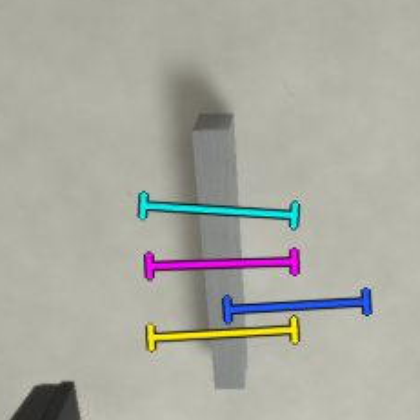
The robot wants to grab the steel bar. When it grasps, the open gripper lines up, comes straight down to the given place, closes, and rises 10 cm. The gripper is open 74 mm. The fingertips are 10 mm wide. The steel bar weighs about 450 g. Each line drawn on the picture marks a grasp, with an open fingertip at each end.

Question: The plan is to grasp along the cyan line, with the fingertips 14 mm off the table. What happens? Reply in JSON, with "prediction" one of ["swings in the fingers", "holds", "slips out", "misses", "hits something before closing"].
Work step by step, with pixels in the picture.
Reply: Open fingertips: (143, 205) and (294, 215)
Way in: clear.
The fingers overlap it by 10 mm from their tips.
Width at the pads: 16 mm
Once gripped, the pads press on it about 5° from head-on.
Weight: about 450 g
Center of mass: (223, 260), 30 mm horizontally from the middle of where it's gripped
The pads can hold that.
Answer: {"prediction": "holds"}
